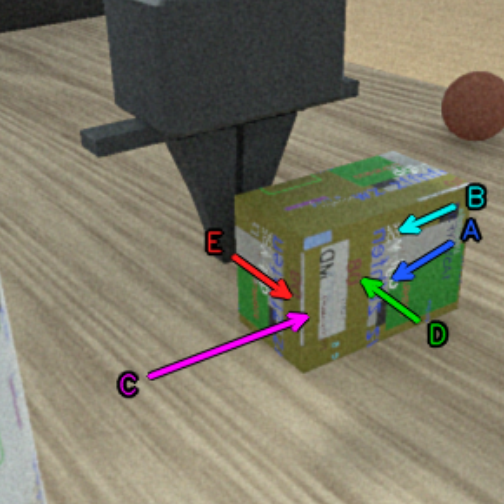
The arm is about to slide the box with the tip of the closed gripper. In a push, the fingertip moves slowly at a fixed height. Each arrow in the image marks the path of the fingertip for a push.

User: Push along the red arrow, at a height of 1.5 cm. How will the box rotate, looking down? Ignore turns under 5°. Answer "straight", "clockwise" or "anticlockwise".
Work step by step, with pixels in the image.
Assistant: The push goes from [234, 257] to [288, 295].
In the image, it goes mostly right.
The center of mass is at [351, 255]. Projected to the push's height, it's at [350, 278].
The push's line passes below the center of mass.
Pushing right, below the center of mass, turns it counterclockwise.
Answer: anticlockwise
